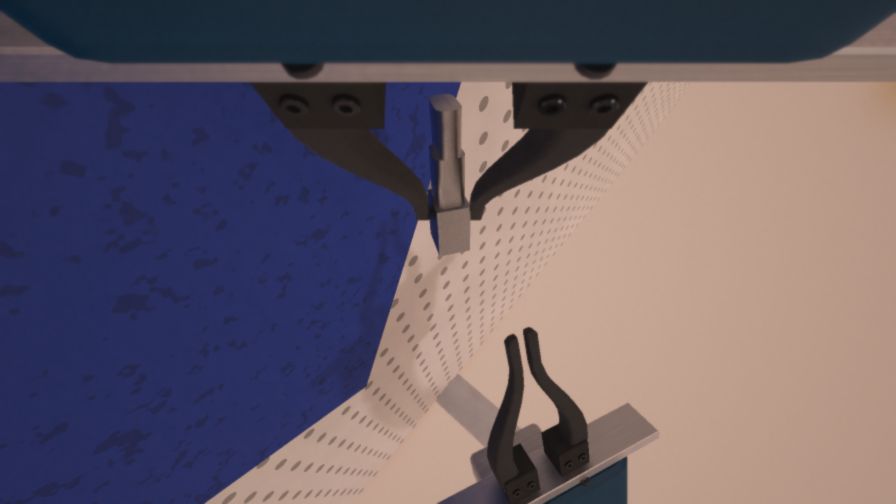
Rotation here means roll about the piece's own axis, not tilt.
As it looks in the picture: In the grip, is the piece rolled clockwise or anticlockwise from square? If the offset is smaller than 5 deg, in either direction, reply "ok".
Anticlockwise
